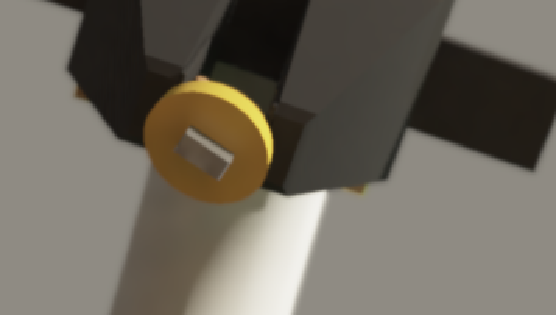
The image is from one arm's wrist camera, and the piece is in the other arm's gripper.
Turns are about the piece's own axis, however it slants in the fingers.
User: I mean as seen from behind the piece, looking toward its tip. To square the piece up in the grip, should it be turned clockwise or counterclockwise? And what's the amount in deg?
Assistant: clockwise, 15 degrees
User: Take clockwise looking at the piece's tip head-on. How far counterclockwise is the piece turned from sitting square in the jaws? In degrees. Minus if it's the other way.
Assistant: -15
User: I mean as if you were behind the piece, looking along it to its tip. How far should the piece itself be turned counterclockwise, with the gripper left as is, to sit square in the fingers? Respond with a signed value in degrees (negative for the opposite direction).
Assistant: -15
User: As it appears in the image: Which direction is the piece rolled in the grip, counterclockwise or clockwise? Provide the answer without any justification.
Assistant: clockwise
